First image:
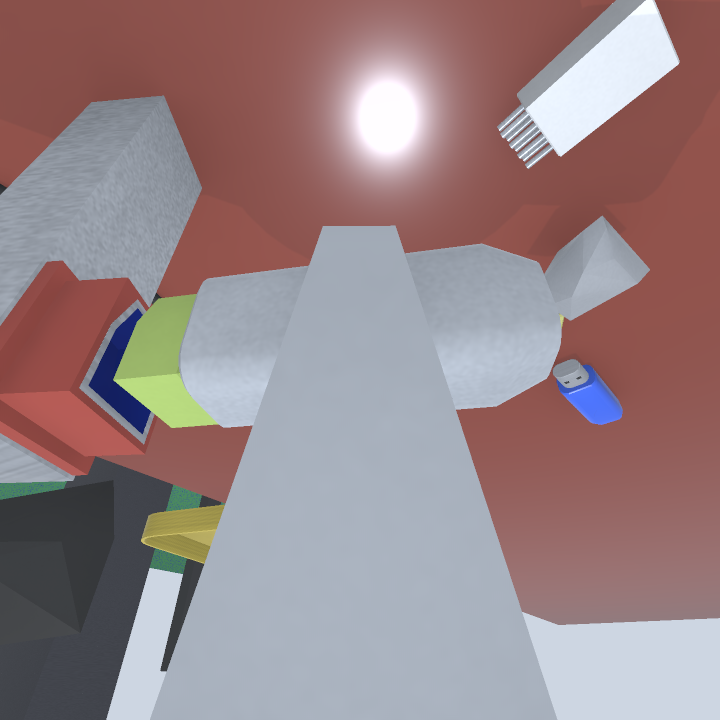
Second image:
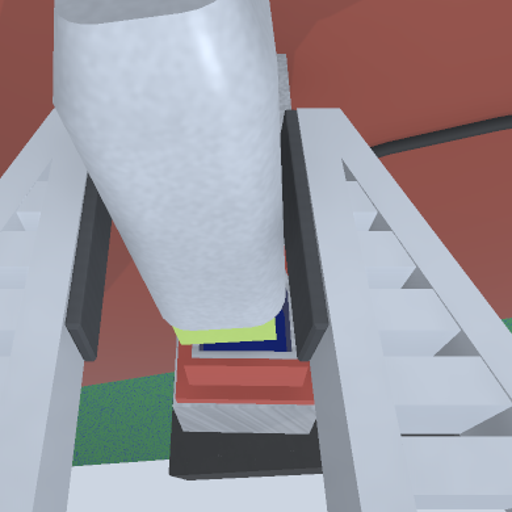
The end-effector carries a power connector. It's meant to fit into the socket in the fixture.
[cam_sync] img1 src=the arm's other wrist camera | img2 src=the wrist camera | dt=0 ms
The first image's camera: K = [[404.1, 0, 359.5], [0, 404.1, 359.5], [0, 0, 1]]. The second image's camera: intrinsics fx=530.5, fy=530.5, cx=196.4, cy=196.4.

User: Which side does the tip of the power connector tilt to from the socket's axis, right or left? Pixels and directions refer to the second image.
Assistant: right
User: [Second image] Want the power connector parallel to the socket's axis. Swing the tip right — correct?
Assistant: no
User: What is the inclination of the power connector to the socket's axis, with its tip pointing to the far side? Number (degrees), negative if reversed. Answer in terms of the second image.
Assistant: 0
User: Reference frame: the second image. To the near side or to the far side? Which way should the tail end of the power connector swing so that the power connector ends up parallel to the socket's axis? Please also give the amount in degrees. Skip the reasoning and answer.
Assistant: 0°
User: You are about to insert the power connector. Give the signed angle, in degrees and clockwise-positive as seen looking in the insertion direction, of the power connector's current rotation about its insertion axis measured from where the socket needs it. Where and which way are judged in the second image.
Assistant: -2°
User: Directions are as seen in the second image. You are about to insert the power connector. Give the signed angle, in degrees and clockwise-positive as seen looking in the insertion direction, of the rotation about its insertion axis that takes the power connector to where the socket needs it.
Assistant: +2°
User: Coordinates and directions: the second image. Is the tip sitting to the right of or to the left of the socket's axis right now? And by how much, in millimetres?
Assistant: left, 2.4 mm
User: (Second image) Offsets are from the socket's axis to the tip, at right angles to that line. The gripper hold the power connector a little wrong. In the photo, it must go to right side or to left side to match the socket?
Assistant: Right side
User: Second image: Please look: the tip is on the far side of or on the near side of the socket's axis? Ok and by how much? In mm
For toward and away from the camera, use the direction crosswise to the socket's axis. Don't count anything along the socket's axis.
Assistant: near side, 0.7 mm
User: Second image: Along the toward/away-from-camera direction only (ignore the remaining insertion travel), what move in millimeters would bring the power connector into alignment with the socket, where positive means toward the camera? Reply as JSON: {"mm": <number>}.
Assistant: {"mm": -0.7}
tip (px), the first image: (159, 359)
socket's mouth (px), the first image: (136, 367)
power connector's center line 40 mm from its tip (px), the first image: (464, 328)
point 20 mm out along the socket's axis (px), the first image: (276, 360)
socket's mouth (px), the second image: (244, 301)
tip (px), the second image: (226, 292)
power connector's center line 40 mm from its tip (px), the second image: (171, 65)
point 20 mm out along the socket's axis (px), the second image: (244, 228)
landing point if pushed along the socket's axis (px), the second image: (227, 306)
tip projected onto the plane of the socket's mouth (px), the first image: (125, 361)
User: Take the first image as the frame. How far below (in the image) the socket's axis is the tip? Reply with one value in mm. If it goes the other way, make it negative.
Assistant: -0.9
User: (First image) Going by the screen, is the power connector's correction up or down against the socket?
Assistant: The correction is down on the screen.
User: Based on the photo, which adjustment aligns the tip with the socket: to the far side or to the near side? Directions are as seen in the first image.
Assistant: far side
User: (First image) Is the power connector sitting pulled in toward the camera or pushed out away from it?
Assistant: Pulled in toward the camera, 2.3 mm.
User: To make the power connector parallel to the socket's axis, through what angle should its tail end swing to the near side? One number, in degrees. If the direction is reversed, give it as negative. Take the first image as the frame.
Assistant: -3
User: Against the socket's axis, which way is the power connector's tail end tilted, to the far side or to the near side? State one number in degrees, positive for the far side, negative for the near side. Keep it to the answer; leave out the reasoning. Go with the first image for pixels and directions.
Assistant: -3
